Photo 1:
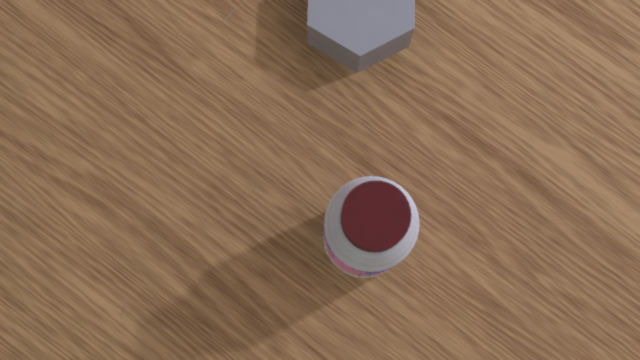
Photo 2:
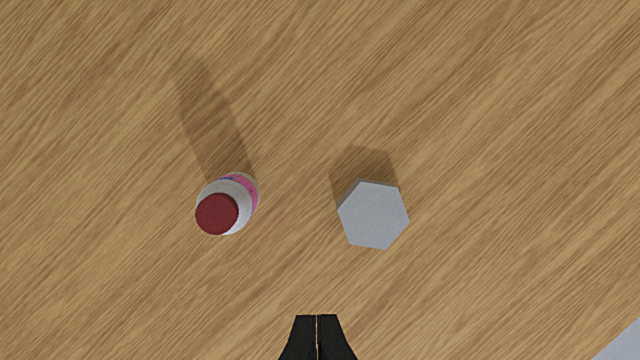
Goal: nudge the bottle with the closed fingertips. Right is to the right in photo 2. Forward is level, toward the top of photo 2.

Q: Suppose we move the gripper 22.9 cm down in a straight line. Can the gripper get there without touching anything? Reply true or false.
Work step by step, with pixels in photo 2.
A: Path of the gripper's tip: [316, 331] to [313, 203]
Height above the table: 25.0 cm to 2.1 cm
Nothing is in the way.
Answer: true
